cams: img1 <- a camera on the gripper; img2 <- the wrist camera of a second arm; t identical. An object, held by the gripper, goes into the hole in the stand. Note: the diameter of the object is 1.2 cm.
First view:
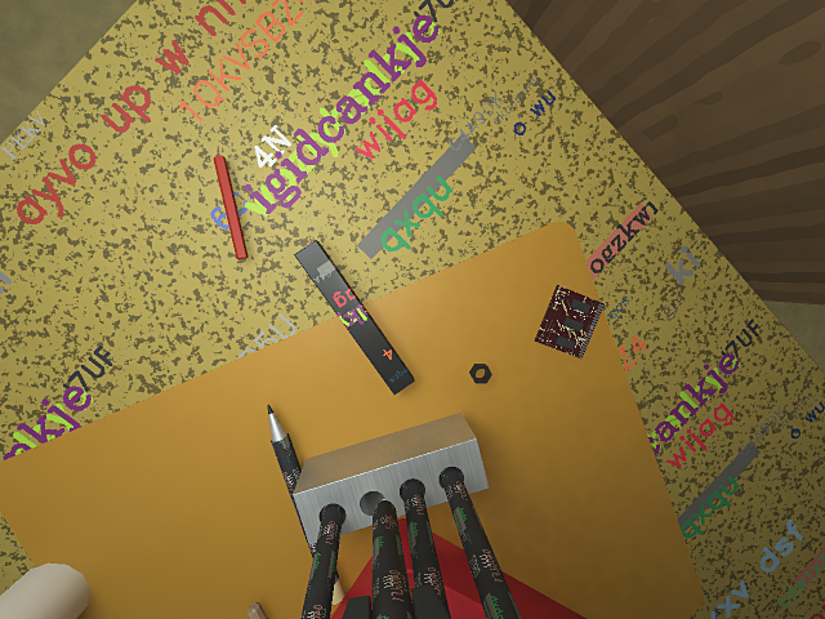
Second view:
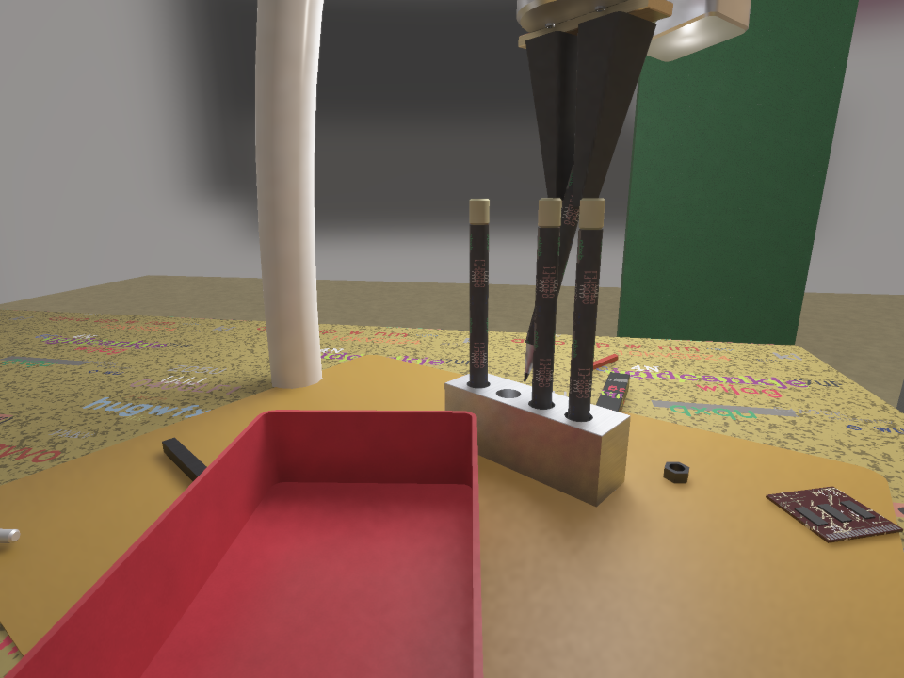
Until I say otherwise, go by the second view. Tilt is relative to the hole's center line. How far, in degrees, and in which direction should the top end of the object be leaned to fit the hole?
13° to the left
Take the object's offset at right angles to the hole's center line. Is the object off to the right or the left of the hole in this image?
The right
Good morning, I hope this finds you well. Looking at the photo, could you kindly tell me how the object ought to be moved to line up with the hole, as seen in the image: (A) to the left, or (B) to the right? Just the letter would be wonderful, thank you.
A
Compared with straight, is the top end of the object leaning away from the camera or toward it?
Away
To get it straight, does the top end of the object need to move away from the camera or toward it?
Toward
